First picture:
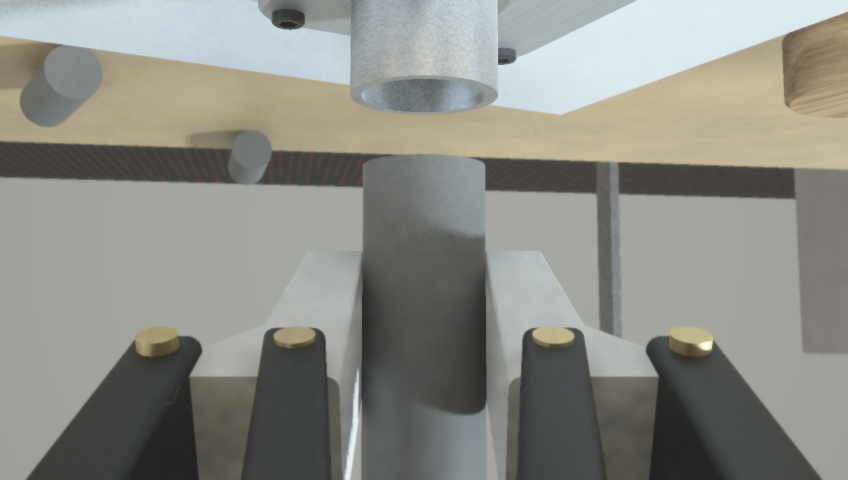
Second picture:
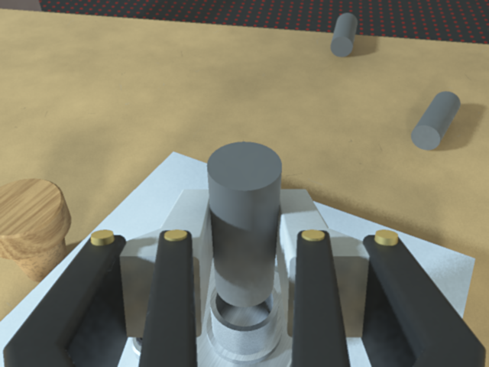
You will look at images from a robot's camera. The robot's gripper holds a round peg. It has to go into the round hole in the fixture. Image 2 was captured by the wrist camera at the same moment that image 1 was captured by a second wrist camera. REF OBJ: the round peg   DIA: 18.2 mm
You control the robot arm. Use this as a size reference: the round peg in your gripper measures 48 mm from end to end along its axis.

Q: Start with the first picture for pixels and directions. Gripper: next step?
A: It's lined up and straight, so slide it straight in.
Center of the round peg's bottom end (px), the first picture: (424, 166)
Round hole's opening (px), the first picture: (424, 96)
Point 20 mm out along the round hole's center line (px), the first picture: (424, 227)
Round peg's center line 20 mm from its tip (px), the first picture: (424, 299)
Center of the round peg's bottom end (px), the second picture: (244, 281)
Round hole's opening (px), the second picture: (244, 300)
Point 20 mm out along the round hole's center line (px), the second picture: (244, 262)
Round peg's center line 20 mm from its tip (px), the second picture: (244, 239)
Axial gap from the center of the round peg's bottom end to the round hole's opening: 1.1 cm
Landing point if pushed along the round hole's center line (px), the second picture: (244, 301)
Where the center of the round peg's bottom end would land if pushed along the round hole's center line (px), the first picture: (424, 96)
